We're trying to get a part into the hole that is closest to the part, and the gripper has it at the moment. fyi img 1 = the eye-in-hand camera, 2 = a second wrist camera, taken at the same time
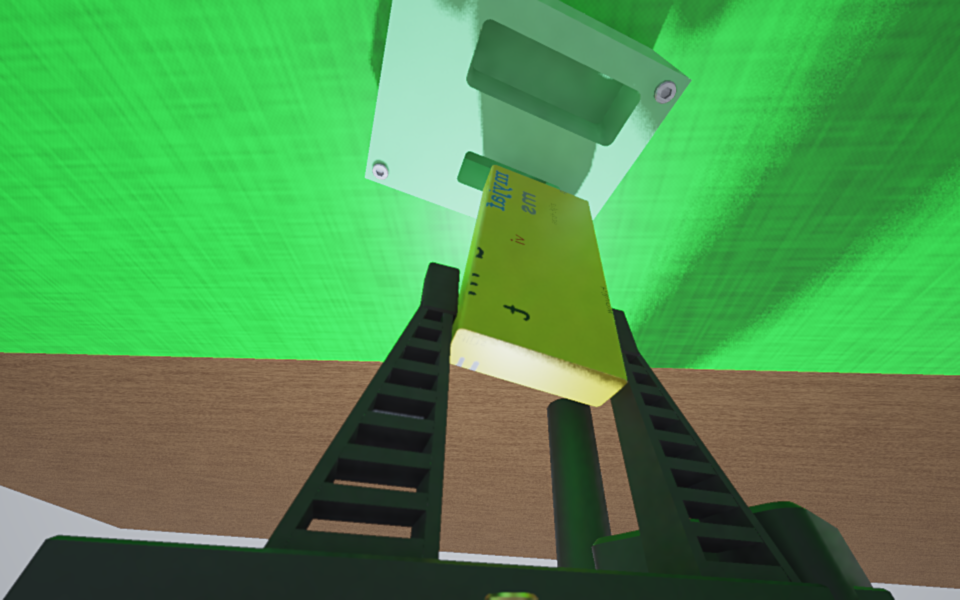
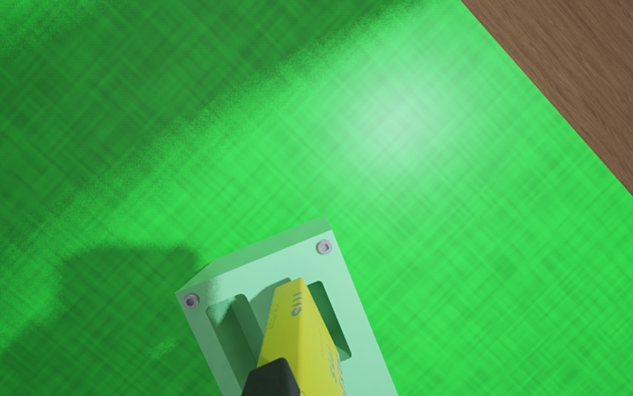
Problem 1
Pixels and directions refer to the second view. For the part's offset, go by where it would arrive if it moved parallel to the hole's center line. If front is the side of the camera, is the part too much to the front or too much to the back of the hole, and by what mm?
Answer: Too much to the front, 7.4 mm.
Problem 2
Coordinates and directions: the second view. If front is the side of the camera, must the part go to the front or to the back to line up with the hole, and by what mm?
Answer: To the back, 7.4 mm.
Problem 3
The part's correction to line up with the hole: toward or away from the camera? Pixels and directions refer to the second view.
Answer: Away
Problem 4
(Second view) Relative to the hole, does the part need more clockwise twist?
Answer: Yes.
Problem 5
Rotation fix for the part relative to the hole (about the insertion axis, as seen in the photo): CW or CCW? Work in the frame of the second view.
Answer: CW
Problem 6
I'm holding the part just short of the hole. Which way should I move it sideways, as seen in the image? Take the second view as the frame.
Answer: Right.
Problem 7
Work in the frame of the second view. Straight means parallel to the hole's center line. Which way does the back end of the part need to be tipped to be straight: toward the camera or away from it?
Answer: The back end needs to be tipped toward the camera.
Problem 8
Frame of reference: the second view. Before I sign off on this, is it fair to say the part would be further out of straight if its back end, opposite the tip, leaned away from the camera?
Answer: Yes
